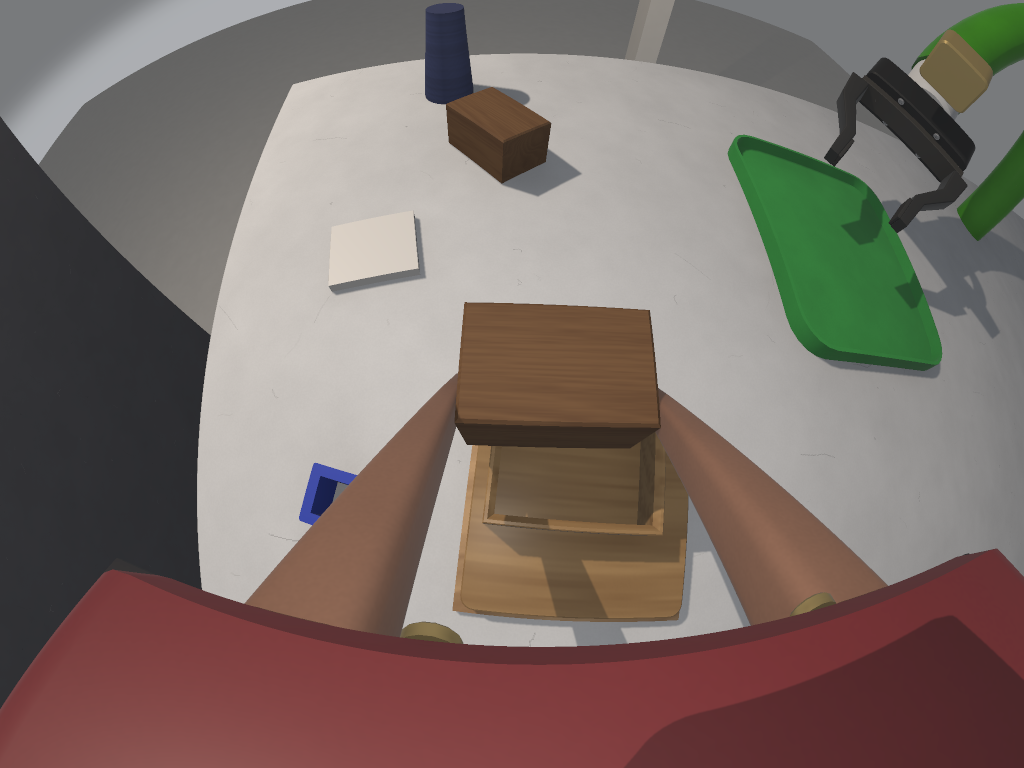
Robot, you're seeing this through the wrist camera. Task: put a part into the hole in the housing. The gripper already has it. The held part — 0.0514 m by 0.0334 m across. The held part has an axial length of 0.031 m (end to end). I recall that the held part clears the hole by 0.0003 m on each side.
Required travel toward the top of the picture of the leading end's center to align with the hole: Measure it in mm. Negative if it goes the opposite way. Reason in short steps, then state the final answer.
Leading end at (549, 396), hole at (581, 468)
Gap along the axis ≈ 3.4 mm
Pushed straight in, it lands at (548, 400)
Its miss has a component of 68.1 px toward the top of the picture
Scale that way ≈ 3.0 px/mm
Offset = 68.1 / 3.0 = 22.7 mm
Answer: -22.7
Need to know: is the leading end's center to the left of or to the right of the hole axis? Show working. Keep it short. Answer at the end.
Leading end at (549, 396), hole at (581, 468)
Gap along the axis ≈ 3.4 mm
Pushed straight in, it lands at (548, 400)
Its miss has a component of 30.8 px to the left
Scale that way ≈ 3.04 px/mm
Offset = 30.8 / 3.04 = 10.1 mm
Answer: left
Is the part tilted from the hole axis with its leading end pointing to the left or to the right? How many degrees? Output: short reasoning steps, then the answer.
Leading end at (549, 396)
30 mm back along its center line: (560, 362)
If it were straight, that would be at (565, 360)
The difference has a component of 5.3 px to the left
At about 3.86 px/mm, that's 5.3 / 3.86 = 1.4 mm
Its back end leans asin(1.4 / 30) = 3° that way, so its leading end points to the right
Answer: right, 3°
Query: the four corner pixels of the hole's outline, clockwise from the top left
(506, 408), (657, 424), (654, 525), (494, 513)
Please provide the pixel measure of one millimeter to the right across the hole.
3.1
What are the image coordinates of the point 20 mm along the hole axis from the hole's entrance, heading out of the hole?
(596, 457)
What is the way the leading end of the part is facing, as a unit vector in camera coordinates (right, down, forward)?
[0.00, 0.32, 0.95]
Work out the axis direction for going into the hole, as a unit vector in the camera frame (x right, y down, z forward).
[-0.05, 0.34, 0.94]
